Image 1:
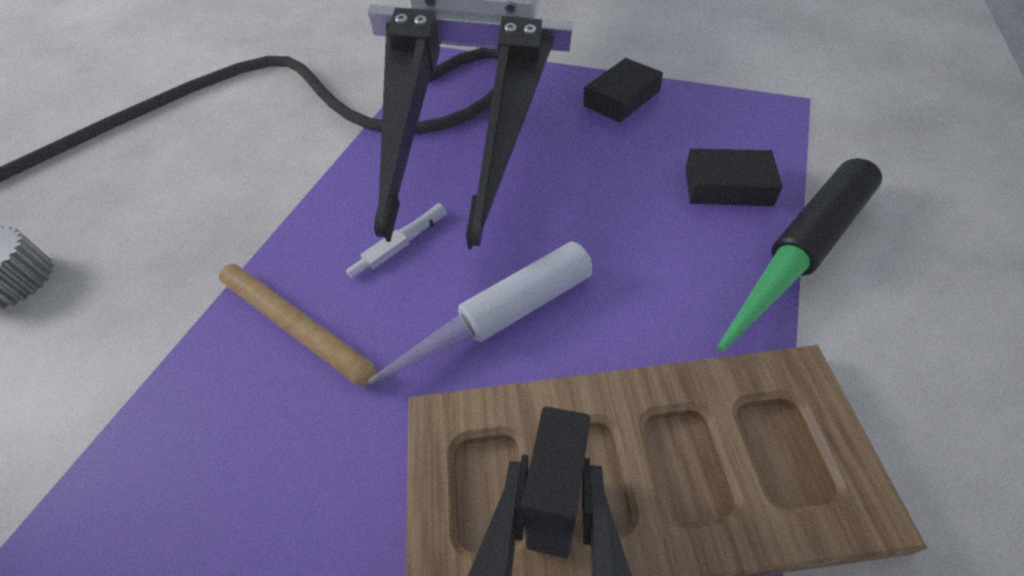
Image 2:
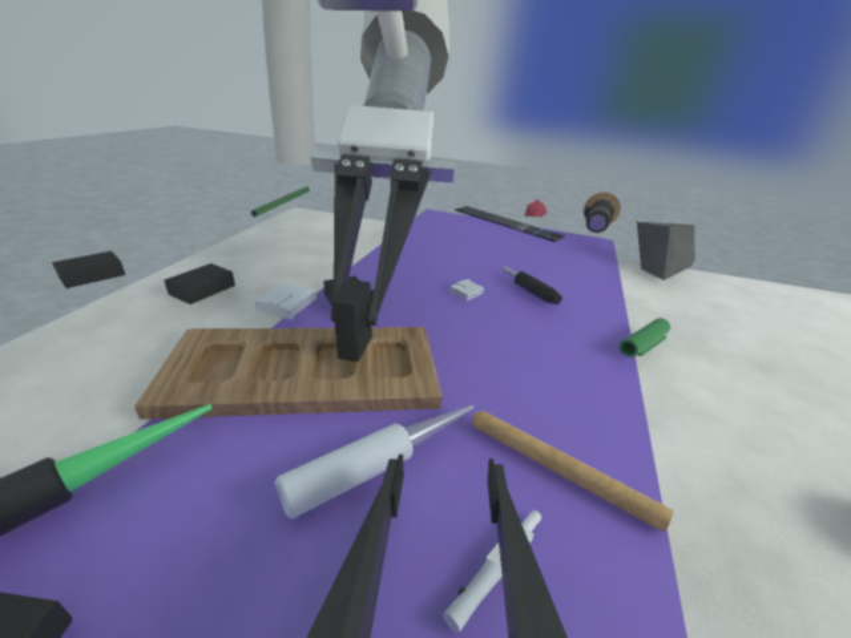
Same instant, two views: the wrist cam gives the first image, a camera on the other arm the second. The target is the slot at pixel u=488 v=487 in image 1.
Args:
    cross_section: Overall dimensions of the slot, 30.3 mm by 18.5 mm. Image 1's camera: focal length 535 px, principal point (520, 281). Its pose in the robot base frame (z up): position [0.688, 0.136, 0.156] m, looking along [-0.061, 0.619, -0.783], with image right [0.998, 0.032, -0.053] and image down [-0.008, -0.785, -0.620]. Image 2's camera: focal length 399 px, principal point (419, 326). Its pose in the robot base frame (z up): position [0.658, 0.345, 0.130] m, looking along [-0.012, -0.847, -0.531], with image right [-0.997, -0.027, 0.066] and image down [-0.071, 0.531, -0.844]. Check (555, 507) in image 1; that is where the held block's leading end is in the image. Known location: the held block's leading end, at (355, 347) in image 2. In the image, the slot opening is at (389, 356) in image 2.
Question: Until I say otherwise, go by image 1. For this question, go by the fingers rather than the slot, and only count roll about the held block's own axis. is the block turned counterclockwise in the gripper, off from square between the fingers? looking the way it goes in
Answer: no
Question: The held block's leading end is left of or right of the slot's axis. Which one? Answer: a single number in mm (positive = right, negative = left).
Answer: 16.6
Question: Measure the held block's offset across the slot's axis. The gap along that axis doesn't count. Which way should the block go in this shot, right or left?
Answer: It should go left.
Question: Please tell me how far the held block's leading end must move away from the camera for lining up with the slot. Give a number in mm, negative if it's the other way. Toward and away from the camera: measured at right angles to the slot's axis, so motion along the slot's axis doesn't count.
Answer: 8.6
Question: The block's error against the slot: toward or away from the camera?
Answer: Toward
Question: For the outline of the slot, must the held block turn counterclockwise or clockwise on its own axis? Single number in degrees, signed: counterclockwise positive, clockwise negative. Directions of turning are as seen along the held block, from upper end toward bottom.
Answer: 18.9
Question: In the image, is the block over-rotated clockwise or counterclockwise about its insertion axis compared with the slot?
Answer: clockwise
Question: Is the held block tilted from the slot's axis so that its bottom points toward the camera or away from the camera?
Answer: toward
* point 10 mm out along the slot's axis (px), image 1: (484, 475)
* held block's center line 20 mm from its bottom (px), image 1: (556, 479)
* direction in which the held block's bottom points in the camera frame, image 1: [0.03, 0.64, 0.76]
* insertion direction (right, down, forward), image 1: [0.05, 0.62, 0.78]
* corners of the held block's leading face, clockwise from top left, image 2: (352, 333), (372, 336), (358, 362), (336, 358)
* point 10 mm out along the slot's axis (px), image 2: (389, 340)
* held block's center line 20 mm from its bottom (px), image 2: (353, 314)
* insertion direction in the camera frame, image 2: [-0.07, 0.84, 0.53]
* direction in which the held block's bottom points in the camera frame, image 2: [-0.04, 0.83, 0.56]
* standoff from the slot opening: 0.6 mm
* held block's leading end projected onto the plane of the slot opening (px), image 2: (355, 348)
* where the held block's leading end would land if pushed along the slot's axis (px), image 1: (555, 508)
